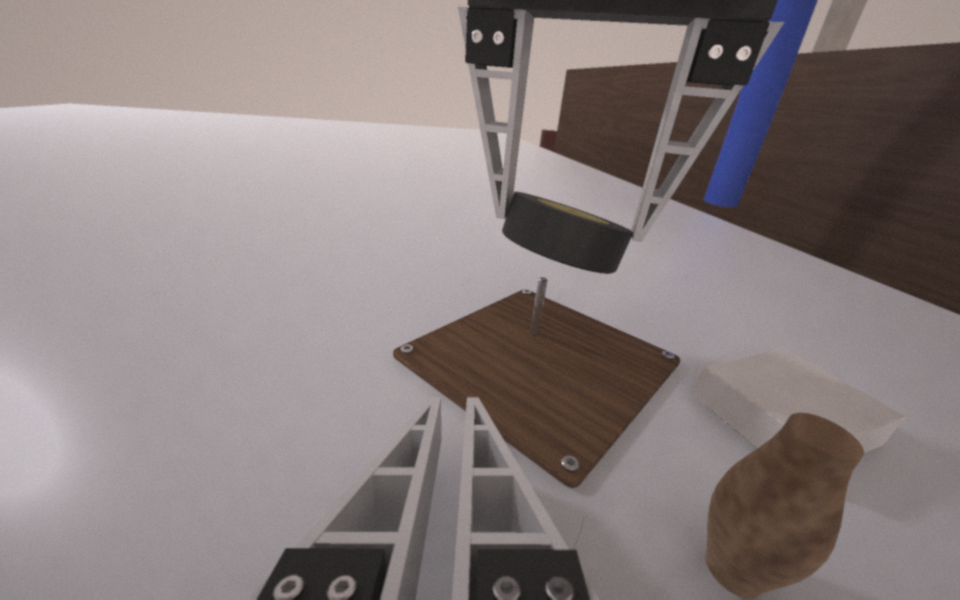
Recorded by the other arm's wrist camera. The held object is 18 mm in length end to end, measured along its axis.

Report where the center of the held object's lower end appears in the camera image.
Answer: [557, 250]
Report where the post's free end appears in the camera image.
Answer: [543, 278]
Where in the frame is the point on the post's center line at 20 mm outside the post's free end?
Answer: [549, 238]
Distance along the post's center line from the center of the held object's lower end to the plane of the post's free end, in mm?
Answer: 14 mm
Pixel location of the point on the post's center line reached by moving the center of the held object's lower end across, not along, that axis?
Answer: [547, 249]
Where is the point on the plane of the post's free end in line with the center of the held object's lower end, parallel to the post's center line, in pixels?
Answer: [552, 279]
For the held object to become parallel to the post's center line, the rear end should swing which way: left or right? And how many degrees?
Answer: 11° left
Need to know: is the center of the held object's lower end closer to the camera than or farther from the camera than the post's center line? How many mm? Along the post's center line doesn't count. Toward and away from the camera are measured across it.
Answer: 1 mm farther
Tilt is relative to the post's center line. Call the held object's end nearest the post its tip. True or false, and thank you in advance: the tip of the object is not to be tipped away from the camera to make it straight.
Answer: False
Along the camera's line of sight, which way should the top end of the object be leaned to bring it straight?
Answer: Toward the camera
